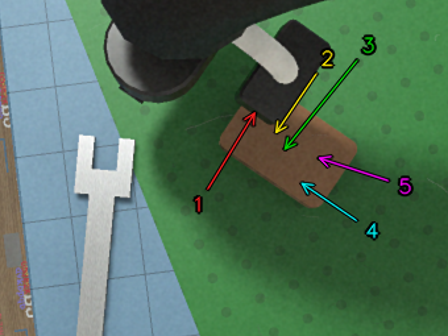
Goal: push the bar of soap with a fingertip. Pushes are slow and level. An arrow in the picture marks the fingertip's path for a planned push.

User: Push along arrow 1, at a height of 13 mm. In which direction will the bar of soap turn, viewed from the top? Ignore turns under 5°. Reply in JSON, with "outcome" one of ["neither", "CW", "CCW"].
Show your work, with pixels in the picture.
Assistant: The push goes from (207, 189) to (254, 113).
In the picture, it goes mostly up.
The center of mass is at (287, 145).
The push's line passes left of the center of mass.
Pushing up, left of the center of mass, turns it clockwise.
Answer: {"outcome": "CW"}
